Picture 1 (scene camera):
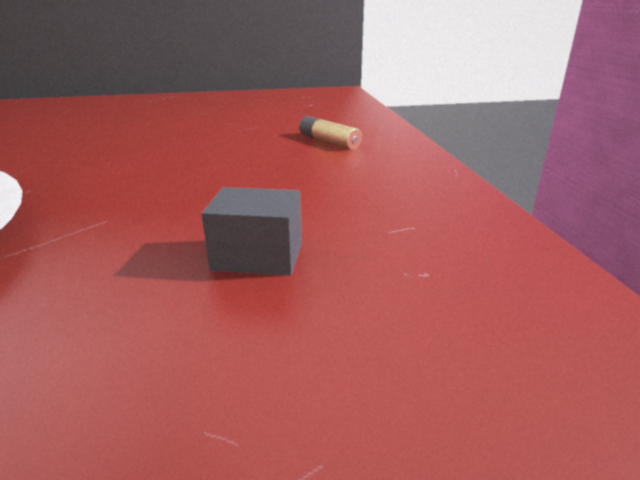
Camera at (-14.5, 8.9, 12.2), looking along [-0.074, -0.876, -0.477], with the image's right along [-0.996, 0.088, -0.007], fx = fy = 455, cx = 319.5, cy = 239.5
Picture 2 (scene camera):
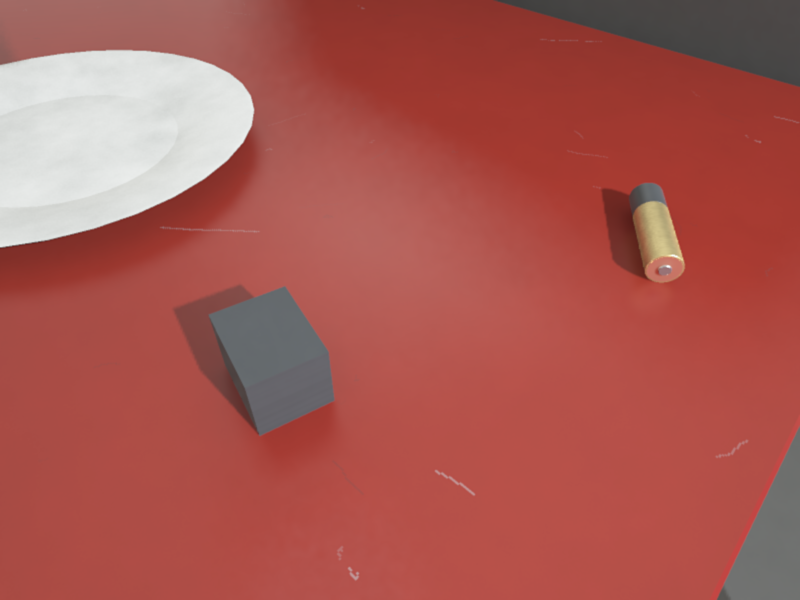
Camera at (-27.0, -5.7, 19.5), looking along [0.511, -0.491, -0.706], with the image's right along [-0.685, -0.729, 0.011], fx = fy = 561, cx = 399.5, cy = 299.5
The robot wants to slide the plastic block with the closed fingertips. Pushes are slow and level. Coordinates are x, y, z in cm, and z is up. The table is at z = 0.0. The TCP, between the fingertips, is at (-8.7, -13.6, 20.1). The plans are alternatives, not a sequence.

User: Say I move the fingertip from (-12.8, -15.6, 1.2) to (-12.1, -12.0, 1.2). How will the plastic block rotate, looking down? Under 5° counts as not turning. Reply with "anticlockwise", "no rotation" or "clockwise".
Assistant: anticlockwise

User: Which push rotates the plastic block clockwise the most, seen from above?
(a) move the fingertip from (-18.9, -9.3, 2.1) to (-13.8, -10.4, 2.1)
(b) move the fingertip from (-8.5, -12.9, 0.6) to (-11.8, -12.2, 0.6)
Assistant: (a)

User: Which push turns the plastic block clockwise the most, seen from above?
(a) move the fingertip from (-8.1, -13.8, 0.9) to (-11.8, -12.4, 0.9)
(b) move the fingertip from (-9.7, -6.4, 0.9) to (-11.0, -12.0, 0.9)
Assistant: (b)
